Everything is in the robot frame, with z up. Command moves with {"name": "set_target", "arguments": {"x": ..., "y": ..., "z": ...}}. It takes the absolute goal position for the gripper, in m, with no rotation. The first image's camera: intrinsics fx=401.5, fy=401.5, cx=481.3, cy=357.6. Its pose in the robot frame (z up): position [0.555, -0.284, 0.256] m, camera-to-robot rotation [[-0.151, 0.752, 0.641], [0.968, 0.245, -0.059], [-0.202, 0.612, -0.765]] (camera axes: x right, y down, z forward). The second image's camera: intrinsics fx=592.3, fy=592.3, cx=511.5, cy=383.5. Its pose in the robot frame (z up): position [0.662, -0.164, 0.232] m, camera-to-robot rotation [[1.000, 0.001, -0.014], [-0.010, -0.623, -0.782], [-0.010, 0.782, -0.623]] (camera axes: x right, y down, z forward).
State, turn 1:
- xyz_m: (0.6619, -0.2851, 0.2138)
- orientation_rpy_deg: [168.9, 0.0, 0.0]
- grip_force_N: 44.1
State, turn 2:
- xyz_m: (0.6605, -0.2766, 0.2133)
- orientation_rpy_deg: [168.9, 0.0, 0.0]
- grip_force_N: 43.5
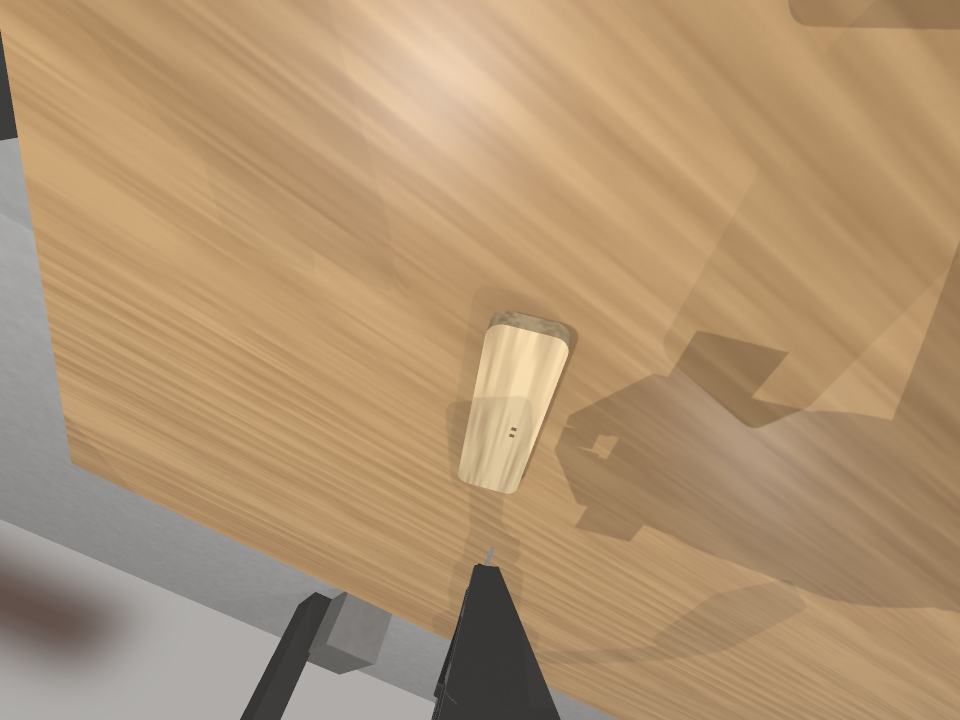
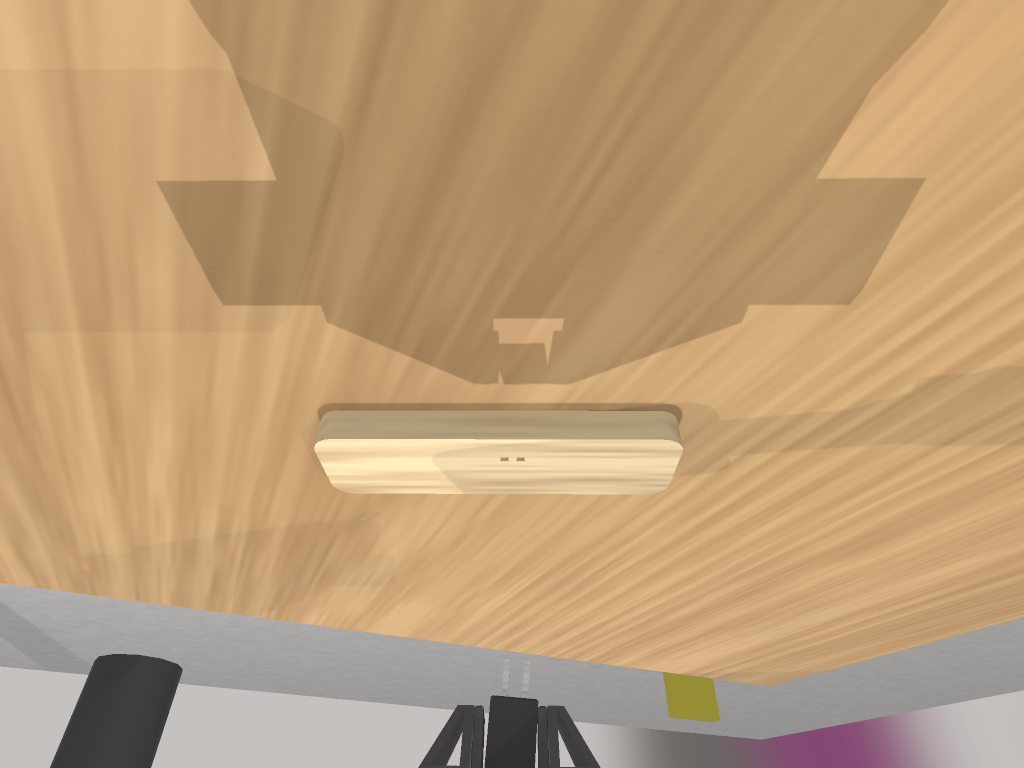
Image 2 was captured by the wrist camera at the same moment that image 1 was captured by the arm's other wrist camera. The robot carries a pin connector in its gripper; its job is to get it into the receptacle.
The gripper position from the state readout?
(0.6605, -0.2766, 0.2133)
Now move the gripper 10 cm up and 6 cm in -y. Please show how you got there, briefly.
Now at (0.6605, -0.2766, 0.2133)
Move by (0.0000, -0.0600, 0.1000)
x: 0.6605 + 0.0000 = 0.6605
y: -0.2766 - 0.0600 = -0.3366
z: 0.2133 + 0.1000 = 0.3133
Final answer: {"name": "set_target", "arguments": {"x": 0.6605, "y": -0.3366, "z": 0.3133}}
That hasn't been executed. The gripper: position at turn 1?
(0.6619, -0.2851, 0.2138)
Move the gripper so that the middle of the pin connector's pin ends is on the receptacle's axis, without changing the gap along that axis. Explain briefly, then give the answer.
Now at (0.6605, -0.2766, 0.2133)
Move by (-0.0013, -0.0003, 0.0000)
x: 0.6605 - 0.0013 = 0.6592
y: -0.2766 - 0.0003 = -0.2769
z: 0.2133 + 0.0000 = 0.2133
Final answer: {"name": "set_target", "arguments": {"x": 0.6592, "y": -0.2769, "z": 0.2133}}
